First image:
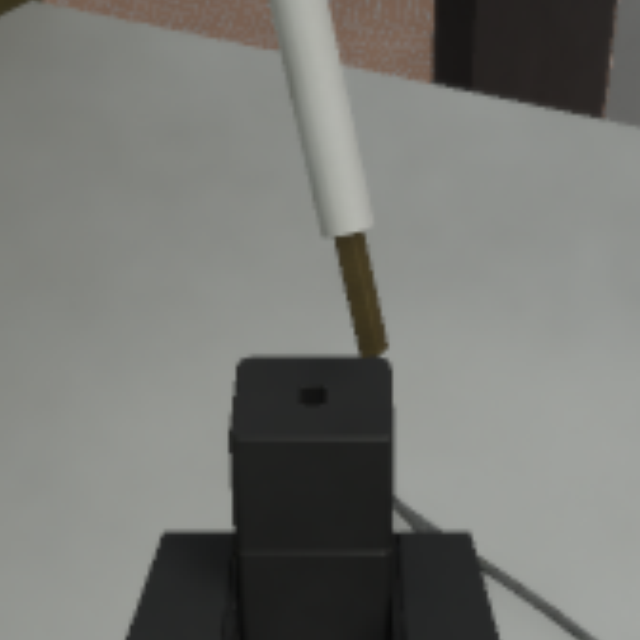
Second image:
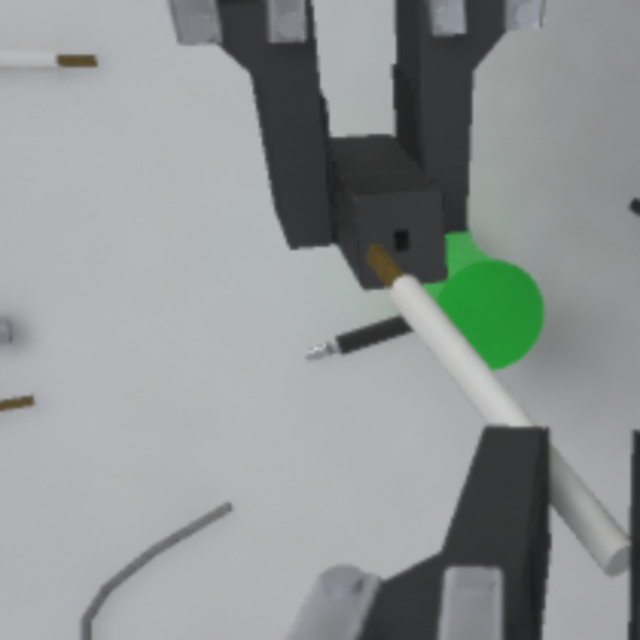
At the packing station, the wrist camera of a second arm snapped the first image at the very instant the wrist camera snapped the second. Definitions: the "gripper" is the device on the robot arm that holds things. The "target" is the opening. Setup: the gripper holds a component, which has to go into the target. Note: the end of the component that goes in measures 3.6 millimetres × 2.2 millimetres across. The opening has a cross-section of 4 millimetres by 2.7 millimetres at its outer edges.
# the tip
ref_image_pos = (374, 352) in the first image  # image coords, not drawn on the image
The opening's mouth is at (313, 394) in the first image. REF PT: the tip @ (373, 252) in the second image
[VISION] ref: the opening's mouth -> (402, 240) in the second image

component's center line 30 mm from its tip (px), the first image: (307, 45)
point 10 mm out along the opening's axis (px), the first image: (311, 305)
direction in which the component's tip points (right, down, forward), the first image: [0.22, 0.91, 0.35]
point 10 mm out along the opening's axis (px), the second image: (414, 258)
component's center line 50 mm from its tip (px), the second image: (509, 421)
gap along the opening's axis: 4.9 mm
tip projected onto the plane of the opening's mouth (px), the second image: (367, 243)
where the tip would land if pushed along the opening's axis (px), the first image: (374, 395)

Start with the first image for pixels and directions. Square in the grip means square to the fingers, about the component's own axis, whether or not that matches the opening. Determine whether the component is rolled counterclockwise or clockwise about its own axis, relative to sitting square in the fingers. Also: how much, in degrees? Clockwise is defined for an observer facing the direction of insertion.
Hard to tell from this view: somewhere between 34 degrees clockwise and 5 degrees counterclockwise. I'd look again from closer, or from another side.

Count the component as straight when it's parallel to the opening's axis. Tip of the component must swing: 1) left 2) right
1

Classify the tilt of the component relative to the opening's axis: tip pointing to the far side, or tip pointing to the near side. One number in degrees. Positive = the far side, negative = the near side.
-16

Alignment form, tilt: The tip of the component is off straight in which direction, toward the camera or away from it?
The tip is off straight by 16° toward the camera.

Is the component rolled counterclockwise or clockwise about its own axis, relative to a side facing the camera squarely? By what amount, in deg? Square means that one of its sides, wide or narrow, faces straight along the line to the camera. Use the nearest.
Hard to tell from this view: probably between 25 degrees clockwise and 26 degrees counterclockwise. I'd look again from closer, or from another side.

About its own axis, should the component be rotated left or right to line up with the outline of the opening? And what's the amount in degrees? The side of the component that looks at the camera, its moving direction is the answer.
Can't tell exactly from this view: probably between 8 degrees right and 46 degrees right. A closer look or another angle would help.
